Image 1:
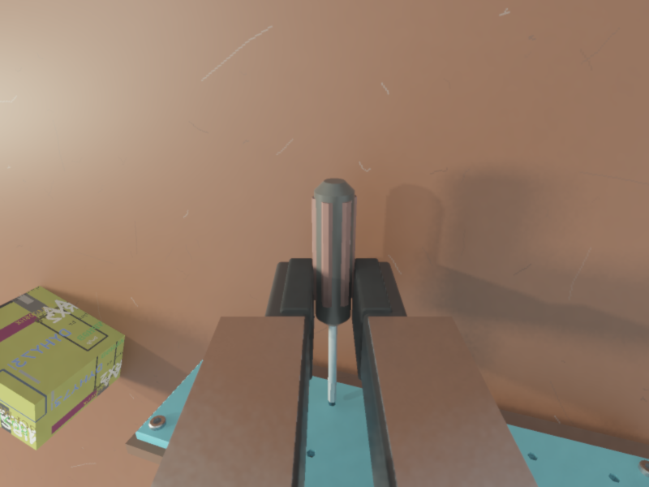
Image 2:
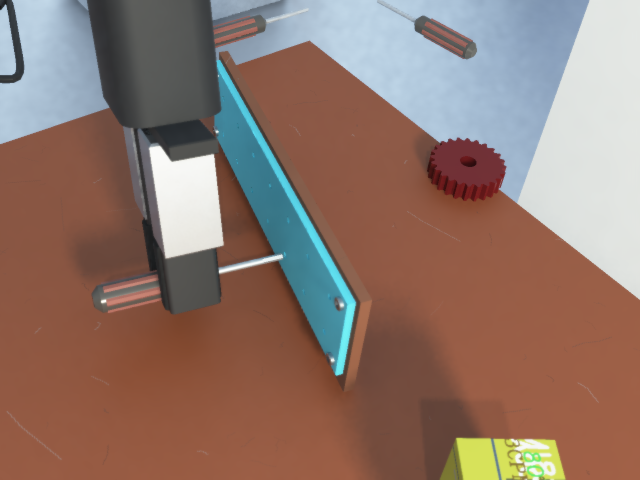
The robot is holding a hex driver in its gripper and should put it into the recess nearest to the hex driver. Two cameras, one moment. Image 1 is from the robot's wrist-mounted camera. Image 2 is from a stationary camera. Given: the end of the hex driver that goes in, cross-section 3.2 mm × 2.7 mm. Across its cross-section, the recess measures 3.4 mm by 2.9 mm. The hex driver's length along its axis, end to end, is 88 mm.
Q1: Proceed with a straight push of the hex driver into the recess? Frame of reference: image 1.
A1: Not yet. Roll the hex driver 19° clockwise, as seen from its tail end. Then push it straight in.

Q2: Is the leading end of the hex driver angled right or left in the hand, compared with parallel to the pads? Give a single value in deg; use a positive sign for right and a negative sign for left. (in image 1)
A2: 0

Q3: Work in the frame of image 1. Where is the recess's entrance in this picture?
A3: [332, 403]

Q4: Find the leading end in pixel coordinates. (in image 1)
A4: [332, 400]

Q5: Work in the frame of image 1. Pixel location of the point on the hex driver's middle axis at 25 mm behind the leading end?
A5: [332, 349]

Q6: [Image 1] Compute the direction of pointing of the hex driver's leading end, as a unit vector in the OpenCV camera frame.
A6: [0.00, 0.91, 0.41]

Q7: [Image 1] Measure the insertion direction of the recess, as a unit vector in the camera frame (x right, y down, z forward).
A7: [0.00, 0.91, 0.41]

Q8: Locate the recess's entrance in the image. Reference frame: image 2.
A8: [285, 255]

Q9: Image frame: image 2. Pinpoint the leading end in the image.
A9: [282, 256]

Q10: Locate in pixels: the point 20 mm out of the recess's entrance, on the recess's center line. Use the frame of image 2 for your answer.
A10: [245, 264]

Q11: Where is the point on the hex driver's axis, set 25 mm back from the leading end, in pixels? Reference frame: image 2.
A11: [231, 268]

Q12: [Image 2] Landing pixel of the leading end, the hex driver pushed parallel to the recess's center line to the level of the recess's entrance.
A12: [285, 255]

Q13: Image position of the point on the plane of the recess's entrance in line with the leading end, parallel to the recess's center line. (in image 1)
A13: [332, 403]

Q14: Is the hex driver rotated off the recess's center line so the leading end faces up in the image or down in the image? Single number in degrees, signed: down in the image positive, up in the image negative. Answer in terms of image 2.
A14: 0
